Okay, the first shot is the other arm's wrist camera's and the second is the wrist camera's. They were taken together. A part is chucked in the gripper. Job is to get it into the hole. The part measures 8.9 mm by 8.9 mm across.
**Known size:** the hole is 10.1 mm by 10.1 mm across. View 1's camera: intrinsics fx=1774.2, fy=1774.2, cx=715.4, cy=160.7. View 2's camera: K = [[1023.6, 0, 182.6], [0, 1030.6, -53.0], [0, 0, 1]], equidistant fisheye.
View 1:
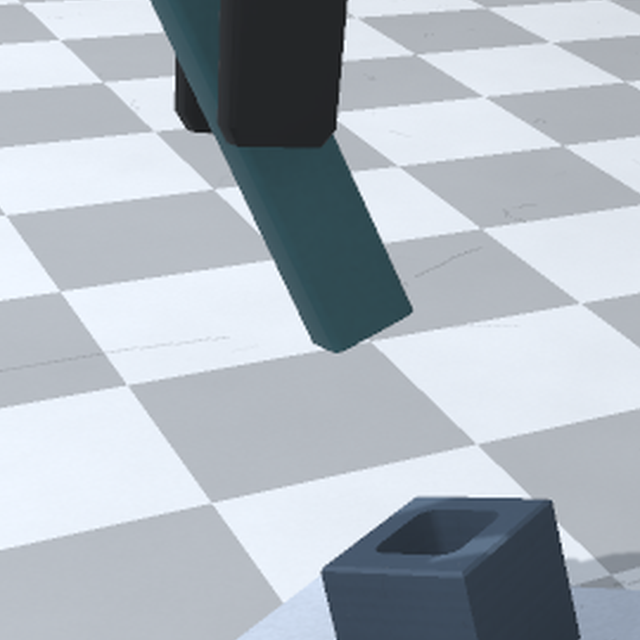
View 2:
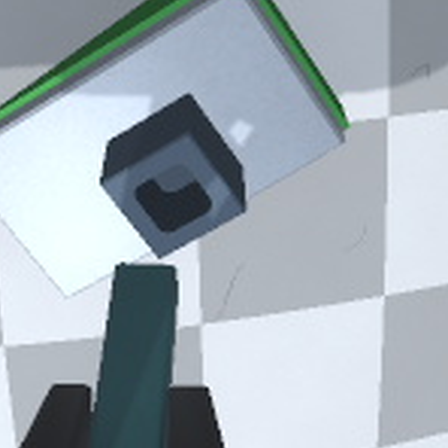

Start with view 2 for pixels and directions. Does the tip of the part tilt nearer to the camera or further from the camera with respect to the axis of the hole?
Nearer
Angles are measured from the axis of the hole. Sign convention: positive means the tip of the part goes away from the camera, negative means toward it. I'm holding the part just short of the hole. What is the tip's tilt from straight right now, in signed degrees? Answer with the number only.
-12
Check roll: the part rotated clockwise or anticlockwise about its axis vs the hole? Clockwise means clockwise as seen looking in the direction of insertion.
Clockwise
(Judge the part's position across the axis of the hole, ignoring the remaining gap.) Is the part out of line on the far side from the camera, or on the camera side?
On the far side from the camera, 2.1 mm.
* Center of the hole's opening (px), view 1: (437, 531)
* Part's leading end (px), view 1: (362, 326)
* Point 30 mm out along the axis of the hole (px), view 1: (375, 248)
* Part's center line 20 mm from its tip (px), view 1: (278, 145)
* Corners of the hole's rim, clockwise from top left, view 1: (368, 552), (424, 508), (506, 511), (452, 556)
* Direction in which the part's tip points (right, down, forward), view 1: [0.35, 0.90, 0.27]
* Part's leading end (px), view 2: (146, 285)
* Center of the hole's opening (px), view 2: (173, 199)
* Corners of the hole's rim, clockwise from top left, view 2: (129, 190), (182, 160), (217, 207), (164, 236)
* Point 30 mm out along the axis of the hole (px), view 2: (167, 308)
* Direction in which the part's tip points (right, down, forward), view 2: [0.05, -0.45, 0.89]
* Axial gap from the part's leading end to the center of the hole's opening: 21.9 mm
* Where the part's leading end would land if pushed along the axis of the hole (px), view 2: (153, 209)
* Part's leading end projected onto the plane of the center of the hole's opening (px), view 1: (408, 529)
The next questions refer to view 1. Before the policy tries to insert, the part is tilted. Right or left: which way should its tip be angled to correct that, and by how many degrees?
Left, 12 degrees
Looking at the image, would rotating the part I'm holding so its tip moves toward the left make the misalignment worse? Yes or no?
No
